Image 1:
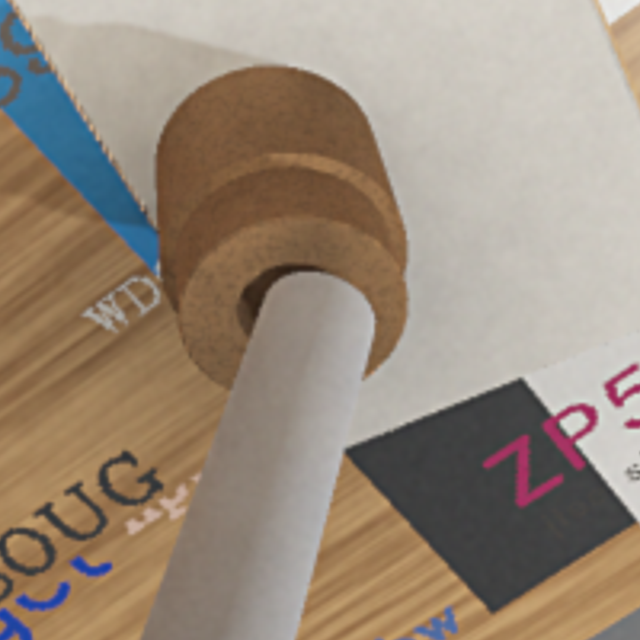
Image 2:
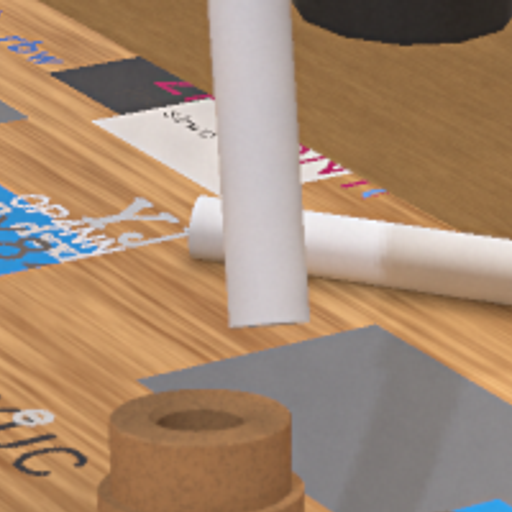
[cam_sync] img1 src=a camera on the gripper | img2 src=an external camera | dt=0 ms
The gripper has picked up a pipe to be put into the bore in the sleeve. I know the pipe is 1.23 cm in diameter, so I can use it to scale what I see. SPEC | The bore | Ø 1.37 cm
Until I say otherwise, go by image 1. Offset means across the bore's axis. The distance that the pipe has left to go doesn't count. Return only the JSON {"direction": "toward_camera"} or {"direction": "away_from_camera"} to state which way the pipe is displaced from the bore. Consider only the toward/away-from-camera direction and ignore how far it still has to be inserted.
{"direction": "toward_camera"}

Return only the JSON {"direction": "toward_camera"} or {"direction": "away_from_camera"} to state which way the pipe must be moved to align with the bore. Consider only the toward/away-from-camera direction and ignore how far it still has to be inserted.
{"direction": "away_from_camera"}

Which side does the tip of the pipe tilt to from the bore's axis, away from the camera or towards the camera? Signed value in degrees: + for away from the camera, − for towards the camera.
-1
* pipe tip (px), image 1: [318, 316]
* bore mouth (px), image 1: [293, 315]
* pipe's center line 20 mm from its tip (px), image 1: [277, 448]
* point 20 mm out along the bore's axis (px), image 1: [313, 426]
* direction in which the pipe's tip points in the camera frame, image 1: [0.31, -0.51, 0.80]
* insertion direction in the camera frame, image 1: [0.00, -0.47, 0.88]
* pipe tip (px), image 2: [269, 324]
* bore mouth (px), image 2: [200, 415]
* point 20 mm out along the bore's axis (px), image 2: [199, 288]
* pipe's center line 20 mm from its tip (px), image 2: [261, 191]
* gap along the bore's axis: 14.6 mm
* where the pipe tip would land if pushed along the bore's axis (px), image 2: [269, 417]
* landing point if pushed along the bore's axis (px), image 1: [303, 241]
